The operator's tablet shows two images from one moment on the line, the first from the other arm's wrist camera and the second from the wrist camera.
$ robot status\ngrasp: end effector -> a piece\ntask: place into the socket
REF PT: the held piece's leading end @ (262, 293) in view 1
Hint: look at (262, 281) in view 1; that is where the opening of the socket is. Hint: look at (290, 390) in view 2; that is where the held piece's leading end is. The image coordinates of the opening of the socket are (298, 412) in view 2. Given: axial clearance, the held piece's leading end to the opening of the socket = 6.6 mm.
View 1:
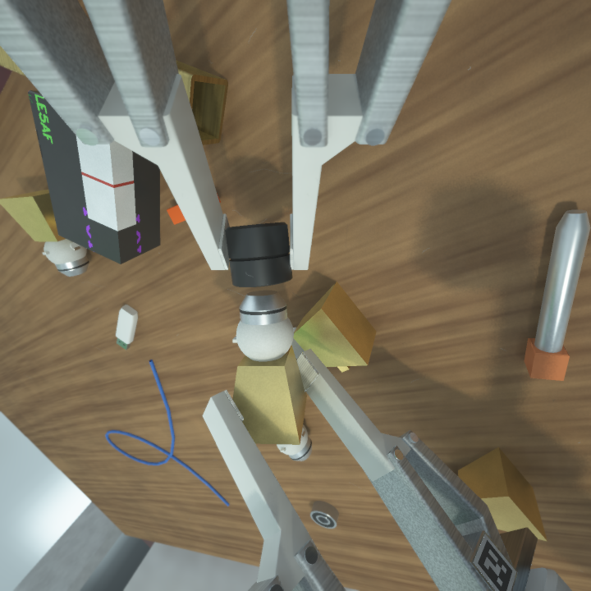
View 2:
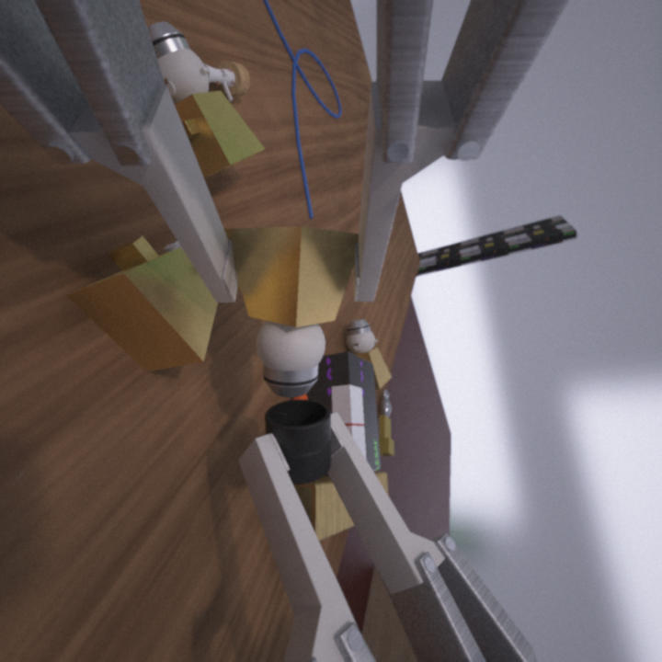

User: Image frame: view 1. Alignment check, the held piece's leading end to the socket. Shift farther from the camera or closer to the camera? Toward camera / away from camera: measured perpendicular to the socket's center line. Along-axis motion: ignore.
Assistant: Closer
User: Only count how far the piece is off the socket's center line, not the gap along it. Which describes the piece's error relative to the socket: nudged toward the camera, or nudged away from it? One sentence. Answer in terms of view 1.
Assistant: It's nudged away from the camera.
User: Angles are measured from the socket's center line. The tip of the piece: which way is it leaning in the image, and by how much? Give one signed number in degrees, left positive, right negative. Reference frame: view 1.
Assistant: -2.5°
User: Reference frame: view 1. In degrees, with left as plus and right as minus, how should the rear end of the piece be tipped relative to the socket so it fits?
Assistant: -2.5°
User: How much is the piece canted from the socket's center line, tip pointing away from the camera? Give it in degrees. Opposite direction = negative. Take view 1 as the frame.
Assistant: 1.4
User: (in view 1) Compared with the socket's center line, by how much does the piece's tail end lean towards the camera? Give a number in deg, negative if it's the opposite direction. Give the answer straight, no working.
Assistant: 1.4
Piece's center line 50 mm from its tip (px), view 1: (269, 392)
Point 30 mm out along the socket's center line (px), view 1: (270, 345)
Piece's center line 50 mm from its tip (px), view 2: (292, 266)
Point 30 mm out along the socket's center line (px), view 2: (295, 338)
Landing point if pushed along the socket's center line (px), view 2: (290, 405)
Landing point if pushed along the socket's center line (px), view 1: (260, 278)
